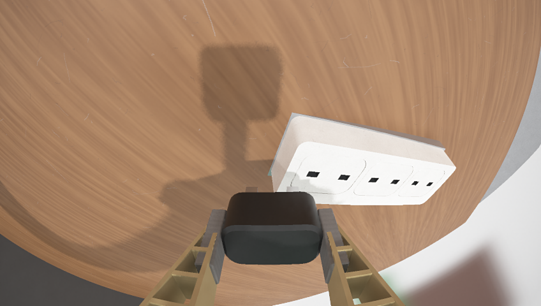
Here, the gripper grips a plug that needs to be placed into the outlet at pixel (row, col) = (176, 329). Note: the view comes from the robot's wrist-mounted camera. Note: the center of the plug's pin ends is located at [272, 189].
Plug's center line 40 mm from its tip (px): [272, 244]
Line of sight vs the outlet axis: 53 deg
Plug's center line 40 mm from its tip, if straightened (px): [280, 258]
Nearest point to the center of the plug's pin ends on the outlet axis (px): [332, 186]
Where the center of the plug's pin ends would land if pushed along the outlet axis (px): [270, 177]
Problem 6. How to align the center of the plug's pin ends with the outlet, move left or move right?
Right
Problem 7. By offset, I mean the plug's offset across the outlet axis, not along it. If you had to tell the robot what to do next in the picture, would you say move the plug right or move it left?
I'd say move it right.
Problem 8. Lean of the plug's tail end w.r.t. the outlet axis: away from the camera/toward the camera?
Toward
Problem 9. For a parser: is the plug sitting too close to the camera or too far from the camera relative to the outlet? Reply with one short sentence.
It is too close to the camera.
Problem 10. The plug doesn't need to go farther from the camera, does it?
Yes, it does.
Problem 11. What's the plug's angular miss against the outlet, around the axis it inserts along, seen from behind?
16 degrees counterclockwise
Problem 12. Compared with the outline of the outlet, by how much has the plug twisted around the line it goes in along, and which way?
Anticlockwise, 16°.
